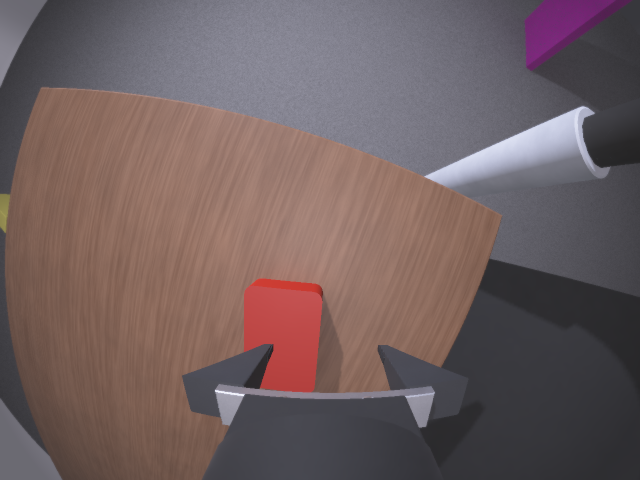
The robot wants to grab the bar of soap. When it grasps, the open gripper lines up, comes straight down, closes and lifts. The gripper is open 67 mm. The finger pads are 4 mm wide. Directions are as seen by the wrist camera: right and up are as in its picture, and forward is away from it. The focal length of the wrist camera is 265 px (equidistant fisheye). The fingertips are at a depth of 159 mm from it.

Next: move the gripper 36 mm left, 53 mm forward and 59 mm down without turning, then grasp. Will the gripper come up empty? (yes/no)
yes
